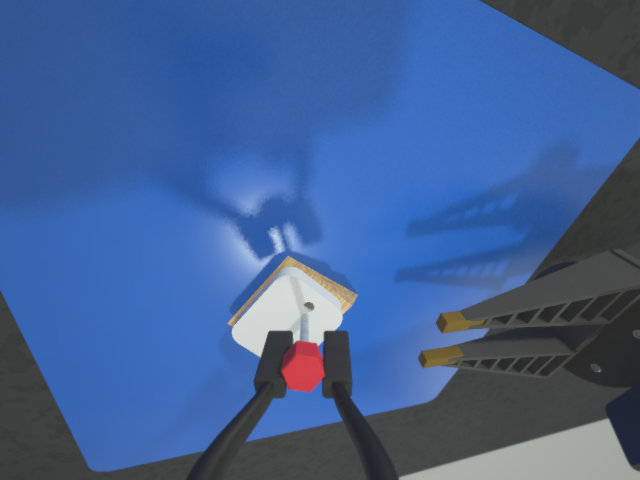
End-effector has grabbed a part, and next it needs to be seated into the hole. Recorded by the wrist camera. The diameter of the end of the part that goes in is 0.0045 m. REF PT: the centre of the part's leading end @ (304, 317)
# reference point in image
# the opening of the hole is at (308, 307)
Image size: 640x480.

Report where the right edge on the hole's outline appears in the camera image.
(314, 307)

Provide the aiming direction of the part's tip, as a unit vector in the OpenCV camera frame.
[-0.09, -0.15, 0.99]

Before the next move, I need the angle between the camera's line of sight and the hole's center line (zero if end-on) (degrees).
34

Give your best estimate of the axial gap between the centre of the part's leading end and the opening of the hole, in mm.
0.6

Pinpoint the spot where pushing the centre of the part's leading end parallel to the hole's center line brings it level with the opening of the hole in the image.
(305, 316)

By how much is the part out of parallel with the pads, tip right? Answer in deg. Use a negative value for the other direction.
-5

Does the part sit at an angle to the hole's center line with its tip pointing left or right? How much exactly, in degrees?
2° left

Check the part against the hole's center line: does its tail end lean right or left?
Right

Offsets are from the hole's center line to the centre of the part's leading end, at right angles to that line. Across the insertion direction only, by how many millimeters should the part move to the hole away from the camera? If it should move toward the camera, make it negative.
-6.6 mm

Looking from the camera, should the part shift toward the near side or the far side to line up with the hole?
Near side

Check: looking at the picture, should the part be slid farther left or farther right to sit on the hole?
Farther right

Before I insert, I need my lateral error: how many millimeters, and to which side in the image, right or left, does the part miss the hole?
1.4 mm, left

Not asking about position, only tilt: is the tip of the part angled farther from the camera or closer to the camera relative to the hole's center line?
Farther
